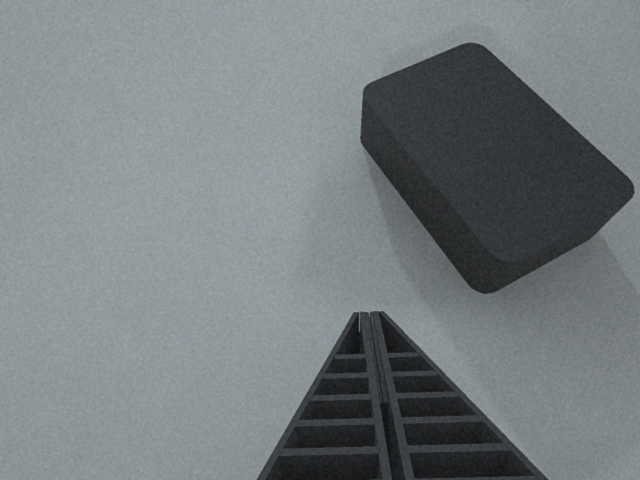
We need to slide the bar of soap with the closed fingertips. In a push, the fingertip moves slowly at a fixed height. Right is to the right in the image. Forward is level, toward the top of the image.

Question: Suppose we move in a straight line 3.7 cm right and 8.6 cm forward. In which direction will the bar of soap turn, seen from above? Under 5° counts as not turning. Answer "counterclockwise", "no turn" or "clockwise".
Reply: clockwise

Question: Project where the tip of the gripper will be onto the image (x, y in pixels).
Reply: (453, 114)

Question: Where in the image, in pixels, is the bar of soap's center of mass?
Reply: (477, 159)
